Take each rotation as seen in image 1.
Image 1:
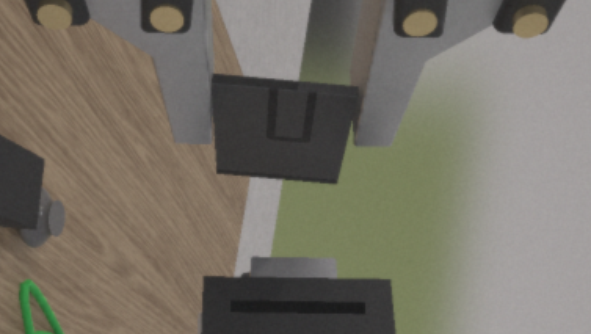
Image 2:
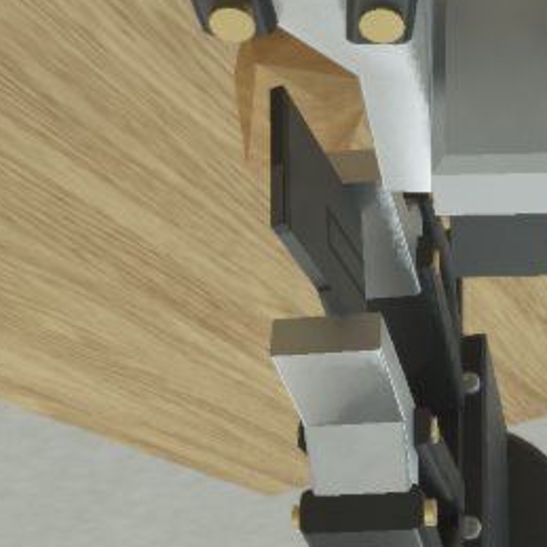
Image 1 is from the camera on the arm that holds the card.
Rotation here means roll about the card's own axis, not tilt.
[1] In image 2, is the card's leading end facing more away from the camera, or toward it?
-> toward
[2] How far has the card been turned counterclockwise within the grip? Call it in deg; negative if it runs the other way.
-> -5
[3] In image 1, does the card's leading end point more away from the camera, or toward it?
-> away
